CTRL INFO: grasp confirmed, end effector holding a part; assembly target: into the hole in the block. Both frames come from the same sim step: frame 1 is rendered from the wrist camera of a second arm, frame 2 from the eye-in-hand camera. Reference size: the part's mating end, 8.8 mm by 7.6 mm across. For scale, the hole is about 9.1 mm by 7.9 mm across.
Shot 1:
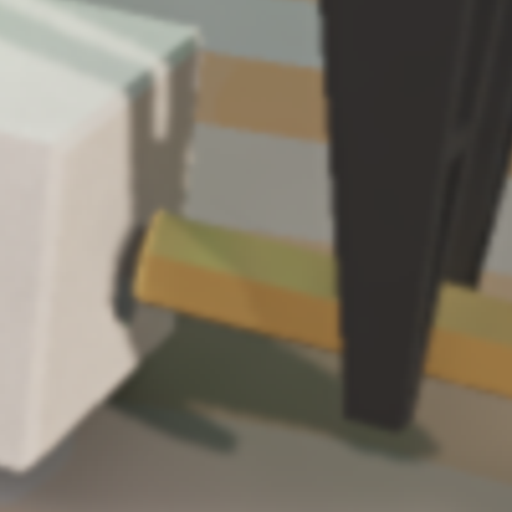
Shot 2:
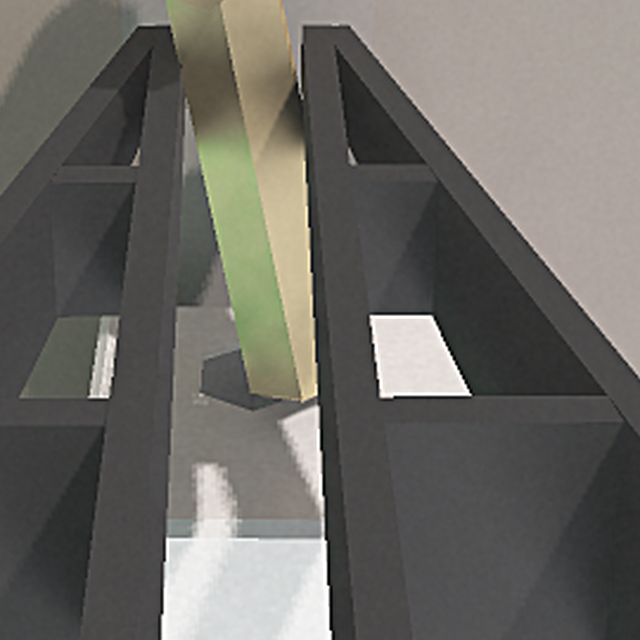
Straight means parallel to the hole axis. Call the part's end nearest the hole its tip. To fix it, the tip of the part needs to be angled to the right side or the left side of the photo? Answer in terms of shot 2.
It needs to be angled to the left side.

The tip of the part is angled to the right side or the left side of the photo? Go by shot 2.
It is angled to the right side.

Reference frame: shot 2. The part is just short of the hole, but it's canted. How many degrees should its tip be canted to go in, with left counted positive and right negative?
+11°

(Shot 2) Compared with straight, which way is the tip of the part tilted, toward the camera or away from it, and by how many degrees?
Toward the camera, 5°

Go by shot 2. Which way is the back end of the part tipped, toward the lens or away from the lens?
Away from the lens

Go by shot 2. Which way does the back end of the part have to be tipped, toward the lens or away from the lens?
Toward the lens

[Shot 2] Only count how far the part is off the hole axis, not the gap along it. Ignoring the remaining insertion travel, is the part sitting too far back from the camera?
No.

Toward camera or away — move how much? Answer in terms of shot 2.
3.8 mm away from the camera.

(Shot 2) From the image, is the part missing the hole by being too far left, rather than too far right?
No

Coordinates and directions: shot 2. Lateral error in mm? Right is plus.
3.7 mm

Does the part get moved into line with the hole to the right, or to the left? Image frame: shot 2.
left
